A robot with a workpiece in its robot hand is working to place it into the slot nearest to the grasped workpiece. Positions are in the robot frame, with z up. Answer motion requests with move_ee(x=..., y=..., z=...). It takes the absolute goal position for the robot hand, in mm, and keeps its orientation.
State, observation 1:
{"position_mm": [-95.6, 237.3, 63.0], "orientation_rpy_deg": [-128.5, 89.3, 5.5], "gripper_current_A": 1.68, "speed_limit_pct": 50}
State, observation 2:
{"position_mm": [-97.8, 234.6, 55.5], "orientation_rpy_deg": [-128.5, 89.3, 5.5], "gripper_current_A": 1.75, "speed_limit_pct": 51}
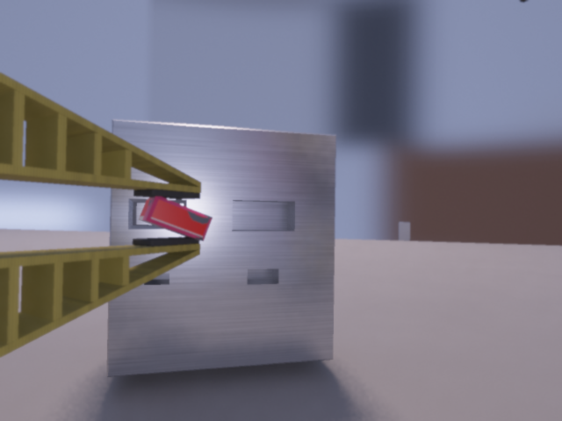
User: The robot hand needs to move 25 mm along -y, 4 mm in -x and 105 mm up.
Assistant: move_ee(x=-101.8, y=209.6, z=160.5)
